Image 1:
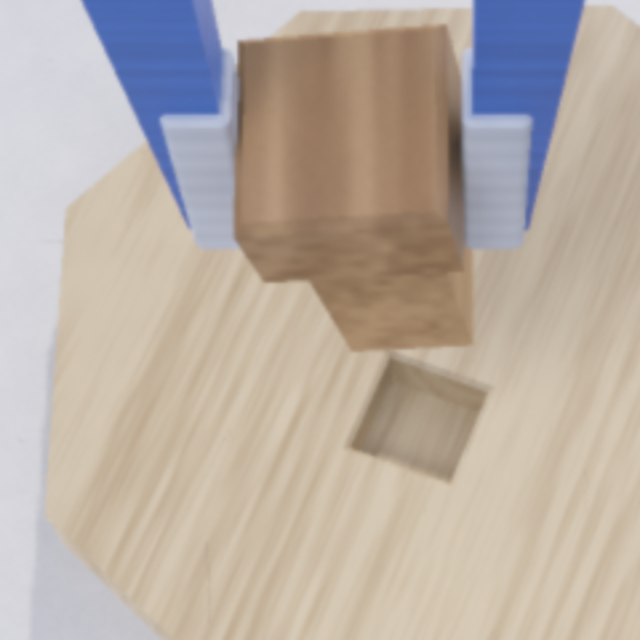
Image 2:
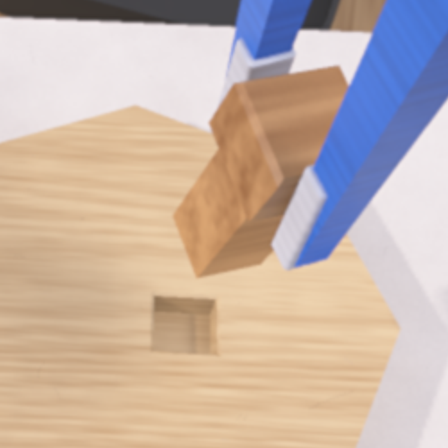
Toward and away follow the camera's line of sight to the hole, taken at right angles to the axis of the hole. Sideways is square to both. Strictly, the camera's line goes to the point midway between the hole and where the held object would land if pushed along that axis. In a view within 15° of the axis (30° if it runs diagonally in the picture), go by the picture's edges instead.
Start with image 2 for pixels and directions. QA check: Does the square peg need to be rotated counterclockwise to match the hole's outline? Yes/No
No
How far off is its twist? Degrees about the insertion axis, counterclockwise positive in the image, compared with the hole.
+21
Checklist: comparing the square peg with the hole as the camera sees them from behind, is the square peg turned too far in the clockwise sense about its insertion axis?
No
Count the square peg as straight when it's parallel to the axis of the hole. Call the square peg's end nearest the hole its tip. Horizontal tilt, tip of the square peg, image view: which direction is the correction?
Right
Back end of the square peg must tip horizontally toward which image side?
Left
